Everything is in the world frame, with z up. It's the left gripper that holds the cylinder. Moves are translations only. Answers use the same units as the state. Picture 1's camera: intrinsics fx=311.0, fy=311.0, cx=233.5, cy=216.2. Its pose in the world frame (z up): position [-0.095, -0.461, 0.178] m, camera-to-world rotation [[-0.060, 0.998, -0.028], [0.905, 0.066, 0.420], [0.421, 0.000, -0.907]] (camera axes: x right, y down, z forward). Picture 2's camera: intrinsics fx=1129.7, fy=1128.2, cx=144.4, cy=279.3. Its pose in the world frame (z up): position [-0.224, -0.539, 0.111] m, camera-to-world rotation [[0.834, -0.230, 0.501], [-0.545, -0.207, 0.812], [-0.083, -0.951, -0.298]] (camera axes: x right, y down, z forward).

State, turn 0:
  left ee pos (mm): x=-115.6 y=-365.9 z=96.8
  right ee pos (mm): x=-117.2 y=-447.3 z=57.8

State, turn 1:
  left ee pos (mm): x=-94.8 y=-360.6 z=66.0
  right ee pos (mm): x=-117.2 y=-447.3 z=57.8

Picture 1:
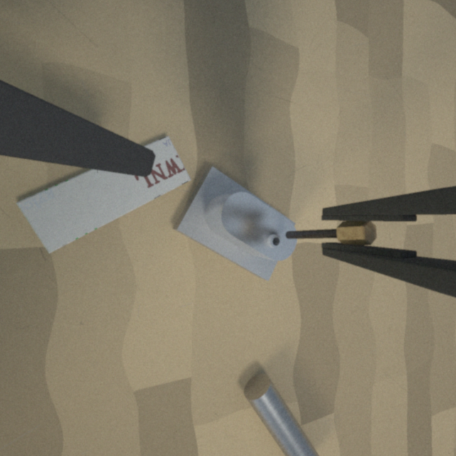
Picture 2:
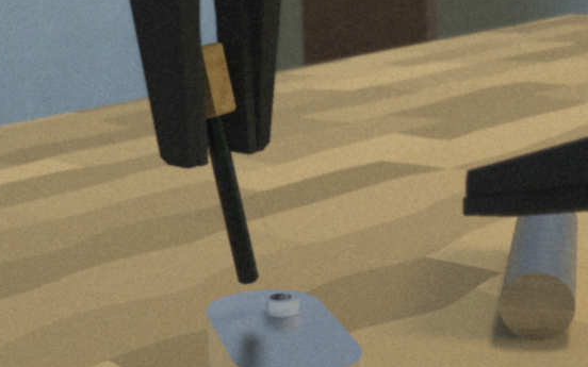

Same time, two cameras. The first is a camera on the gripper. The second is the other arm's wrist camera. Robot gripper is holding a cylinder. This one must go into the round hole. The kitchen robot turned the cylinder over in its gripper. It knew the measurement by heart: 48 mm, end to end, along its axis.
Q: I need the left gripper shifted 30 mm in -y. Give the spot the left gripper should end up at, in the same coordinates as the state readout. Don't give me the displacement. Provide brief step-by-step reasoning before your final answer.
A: Now at x=-94.8 y=-360.6 z=66.0
Move by x=0.0 y=-30.0 z=0.0
x: -94.8 + 0.0 = -94.8
y: -360.6 - 30.0 = -390.6
z: 66.0 + 0.0 = 66.0
Answer: x=-94.8 y=-390.6 z=66.0
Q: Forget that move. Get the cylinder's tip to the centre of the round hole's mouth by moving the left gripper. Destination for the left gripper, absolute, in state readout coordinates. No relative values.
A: x=-91.0 y=-365.7 z=63.0
